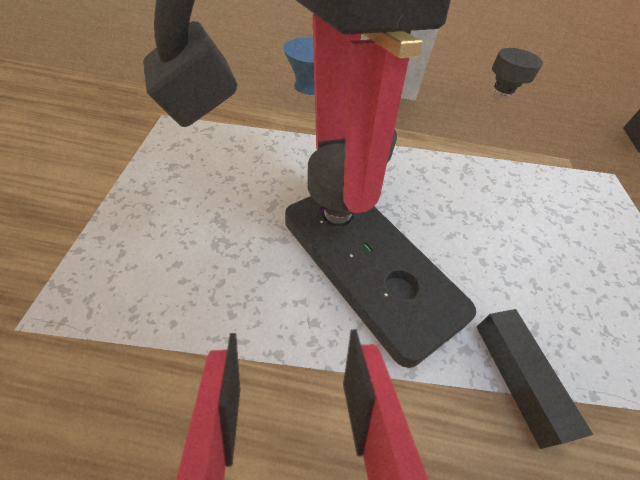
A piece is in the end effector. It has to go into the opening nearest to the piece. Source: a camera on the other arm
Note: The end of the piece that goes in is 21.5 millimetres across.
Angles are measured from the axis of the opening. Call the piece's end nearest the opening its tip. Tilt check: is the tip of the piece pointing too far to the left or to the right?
right
